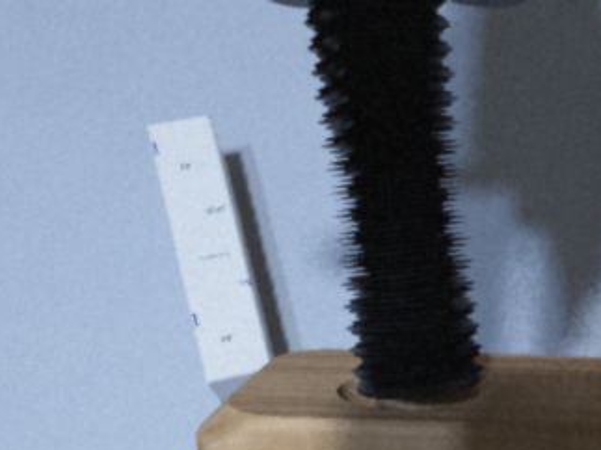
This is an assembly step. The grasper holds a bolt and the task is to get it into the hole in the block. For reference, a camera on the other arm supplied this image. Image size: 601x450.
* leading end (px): [420, 386]
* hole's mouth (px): [408, 390]
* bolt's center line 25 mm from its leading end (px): [378, 27]
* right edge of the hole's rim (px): [479, 390]
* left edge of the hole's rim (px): [336, 389]
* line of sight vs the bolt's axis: 79 degrees
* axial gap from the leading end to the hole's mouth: 0.0008 m
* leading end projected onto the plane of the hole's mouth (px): [420, 395]
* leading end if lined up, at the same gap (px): [408, 380]
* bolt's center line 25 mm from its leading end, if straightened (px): [421, 22]
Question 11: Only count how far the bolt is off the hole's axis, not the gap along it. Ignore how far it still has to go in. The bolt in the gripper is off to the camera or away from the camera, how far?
To the camera, 1.7 mm.
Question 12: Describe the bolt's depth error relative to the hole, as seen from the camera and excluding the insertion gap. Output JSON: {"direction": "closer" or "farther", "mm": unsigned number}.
{"direction": "closer", "mm": 1.7}
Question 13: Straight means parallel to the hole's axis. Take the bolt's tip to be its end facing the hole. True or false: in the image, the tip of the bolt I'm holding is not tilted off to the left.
True
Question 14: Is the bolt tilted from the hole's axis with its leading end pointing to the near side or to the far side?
near side
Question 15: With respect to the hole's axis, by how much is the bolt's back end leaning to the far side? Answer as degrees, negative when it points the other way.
4
